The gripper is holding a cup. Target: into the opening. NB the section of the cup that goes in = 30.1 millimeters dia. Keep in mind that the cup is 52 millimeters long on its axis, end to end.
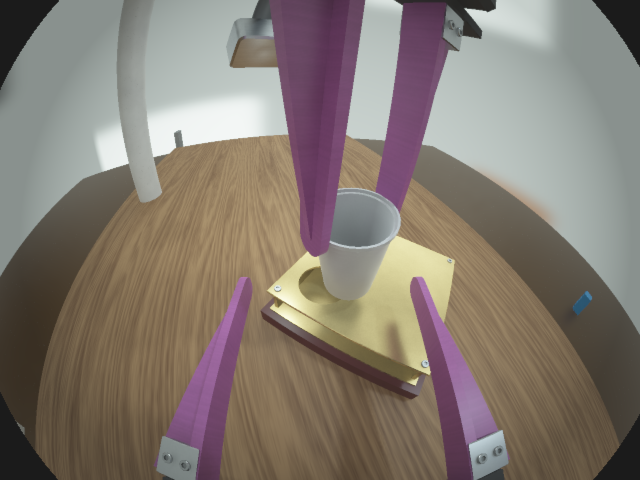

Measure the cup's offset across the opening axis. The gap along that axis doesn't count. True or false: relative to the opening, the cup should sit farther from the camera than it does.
True
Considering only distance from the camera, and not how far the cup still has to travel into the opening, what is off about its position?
It is too close to the camera
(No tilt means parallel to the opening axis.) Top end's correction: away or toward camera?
away
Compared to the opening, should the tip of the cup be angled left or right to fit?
Left.
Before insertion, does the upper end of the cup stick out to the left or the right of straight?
left
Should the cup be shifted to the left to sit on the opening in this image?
Yes
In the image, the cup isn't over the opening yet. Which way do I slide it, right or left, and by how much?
Left, 15.2 mm
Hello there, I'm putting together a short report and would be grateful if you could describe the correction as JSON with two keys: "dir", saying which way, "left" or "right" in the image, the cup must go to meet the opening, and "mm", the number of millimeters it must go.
{"dir": "left", "mm": 15.2}
